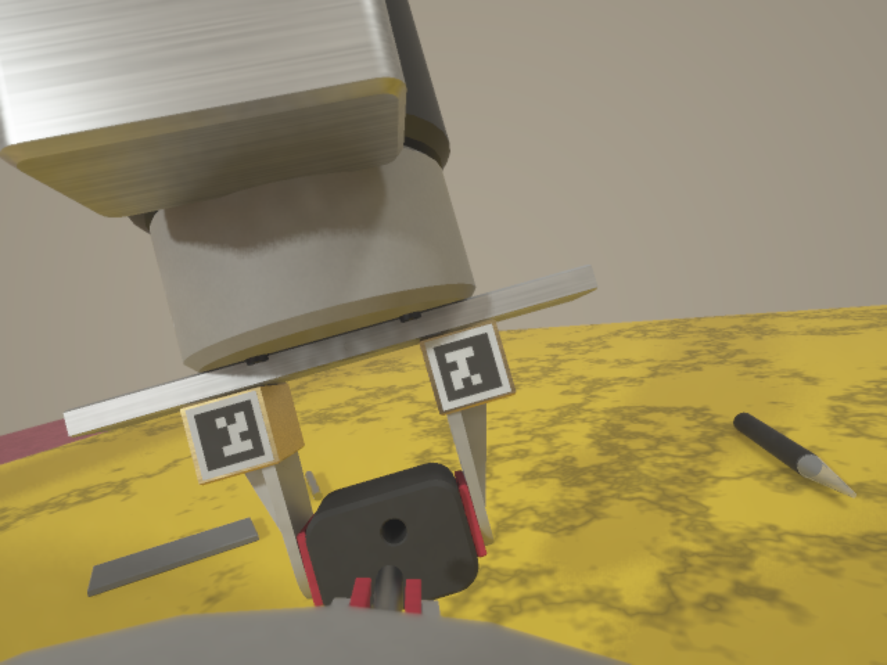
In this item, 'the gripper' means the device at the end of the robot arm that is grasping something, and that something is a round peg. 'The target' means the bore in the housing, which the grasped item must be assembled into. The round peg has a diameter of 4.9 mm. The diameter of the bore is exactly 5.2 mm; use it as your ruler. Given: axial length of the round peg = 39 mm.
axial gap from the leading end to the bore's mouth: 14.7 mm
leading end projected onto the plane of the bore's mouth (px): x=392, y=547
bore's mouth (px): x=394, y=532
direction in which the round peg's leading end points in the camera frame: [-0.07, 0.01, 1.00]
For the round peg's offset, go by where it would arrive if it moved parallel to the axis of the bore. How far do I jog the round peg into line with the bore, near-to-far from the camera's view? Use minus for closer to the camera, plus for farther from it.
-3.1 mm
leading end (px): x=389, y=578
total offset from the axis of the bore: 3.2 mm
